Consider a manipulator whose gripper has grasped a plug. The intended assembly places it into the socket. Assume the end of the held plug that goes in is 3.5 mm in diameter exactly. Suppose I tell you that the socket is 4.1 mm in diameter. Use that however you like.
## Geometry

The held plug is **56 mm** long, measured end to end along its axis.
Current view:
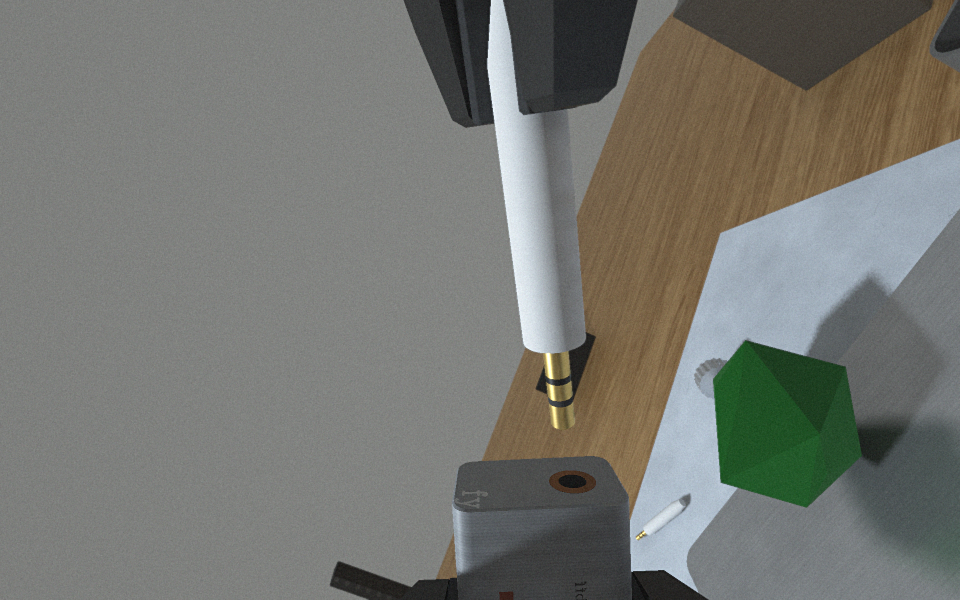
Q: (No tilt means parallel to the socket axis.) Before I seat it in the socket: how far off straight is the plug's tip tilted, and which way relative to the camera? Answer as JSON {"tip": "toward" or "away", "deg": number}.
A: {"tip": "away", "deg": 15}

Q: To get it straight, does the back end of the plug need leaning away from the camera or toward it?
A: Away from the camera
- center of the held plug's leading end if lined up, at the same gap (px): [570, 425]
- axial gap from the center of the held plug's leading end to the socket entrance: 8 mm

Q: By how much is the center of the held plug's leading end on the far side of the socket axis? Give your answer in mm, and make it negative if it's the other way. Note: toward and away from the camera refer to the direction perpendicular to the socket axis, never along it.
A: 0

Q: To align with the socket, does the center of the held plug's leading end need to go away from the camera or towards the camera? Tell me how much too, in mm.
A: 0 mm
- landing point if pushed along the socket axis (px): [565, 480]

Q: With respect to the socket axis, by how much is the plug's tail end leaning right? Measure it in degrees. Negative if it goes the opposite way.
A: -3
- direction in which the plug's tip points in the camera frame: [0.15, 0.93, 0.33]
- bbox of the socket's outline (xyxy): [558, 474, 586, 488]
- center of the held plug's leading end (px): [563, 425]
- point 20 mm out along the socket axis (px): [566, 348]
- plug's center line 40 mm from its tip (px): [533, 140]
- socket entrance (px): [572, 481]
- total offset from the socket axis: 1 mm
